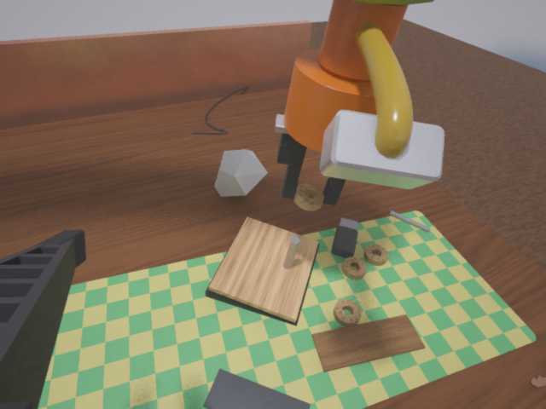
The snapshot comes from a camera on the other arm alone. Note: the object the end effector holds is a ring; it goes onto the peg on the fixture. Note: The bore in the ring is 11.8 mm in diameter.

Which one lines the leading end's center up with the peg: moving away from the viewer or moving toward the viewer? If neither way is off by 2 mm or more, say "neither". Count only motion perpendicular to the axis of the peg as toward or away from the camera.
toward

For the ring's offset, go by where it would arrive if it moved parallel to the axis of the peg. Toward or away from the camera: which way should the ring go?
Toward the camera
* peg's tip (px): (295, 239)
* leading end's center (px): (307, 200)
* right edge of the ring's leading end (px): (321, 205)
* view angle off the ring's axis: 50°
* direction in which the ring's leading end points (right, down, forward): [-0.24, 0.67, 0.70]
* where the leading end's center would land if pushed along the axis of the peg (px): (295, 237)
